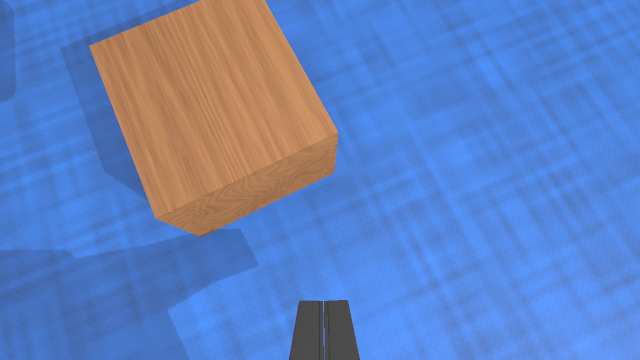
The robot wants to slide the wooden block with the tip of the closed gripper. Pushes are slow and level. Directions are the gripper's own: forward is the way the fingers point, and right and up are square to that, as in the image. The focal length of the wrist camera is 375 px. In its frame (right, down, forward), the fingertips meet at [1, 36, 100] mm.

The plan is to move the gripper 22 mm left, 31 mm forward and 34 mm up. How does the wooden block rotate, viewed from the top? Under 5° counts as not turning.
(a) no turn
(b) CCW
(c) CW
a

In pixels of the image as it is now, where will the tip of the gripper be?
[247, 156]

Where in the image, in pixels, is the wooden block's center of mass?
[225, 116]

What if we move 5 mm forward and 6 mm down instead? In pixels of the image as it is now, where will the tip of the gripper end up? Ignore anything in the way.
[323, 317]

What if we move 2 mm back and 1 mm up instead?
[323, 321]

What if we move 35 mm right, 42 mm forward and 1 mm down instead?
[417, 230]
